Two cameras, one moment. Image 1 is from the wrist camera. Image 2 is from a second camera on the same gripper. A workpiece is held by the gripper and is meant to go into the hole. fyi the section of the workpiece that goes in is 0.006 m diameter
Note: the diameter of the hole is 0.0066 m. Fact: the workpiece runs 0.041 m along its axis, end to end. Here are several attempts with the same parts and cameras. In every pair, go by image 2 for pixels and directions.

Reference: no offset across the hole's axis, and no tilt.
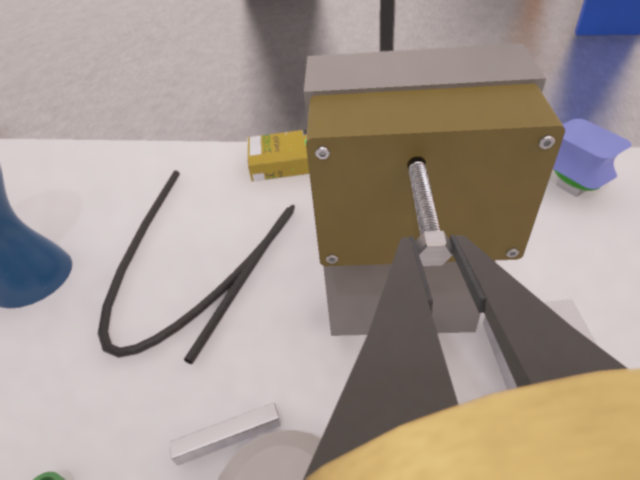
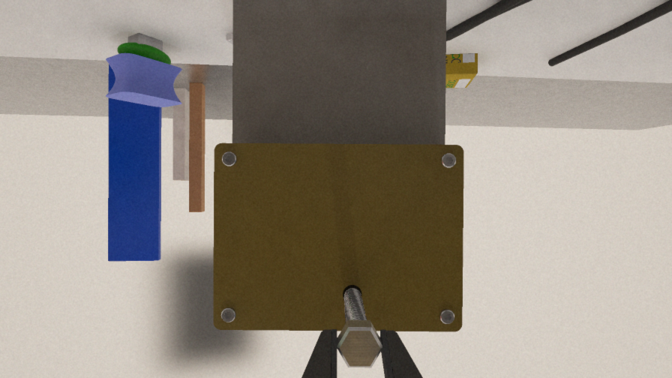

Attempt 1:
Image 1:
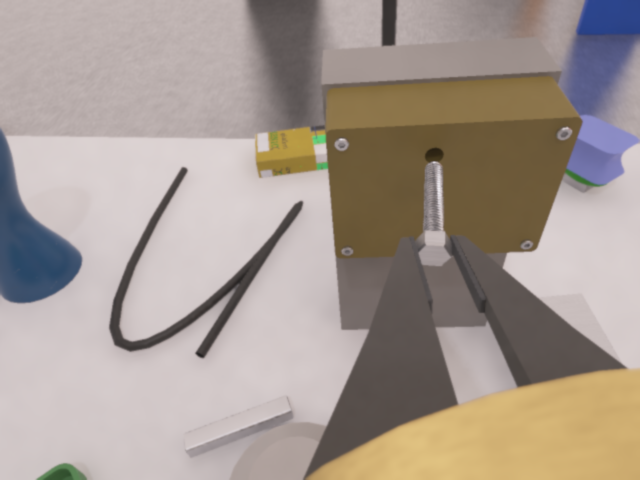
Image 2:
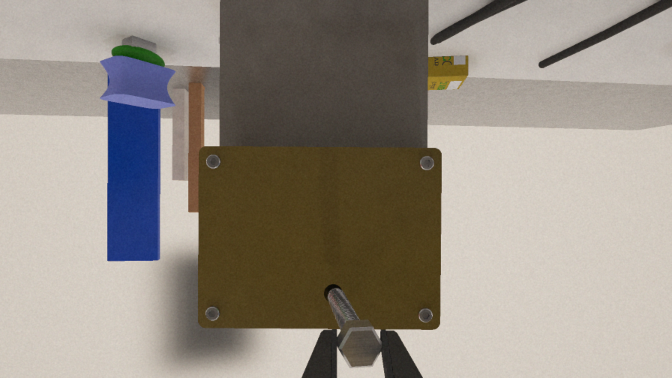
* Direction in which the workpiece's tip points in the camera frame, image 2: [-0.14, -0.01, 0.99]
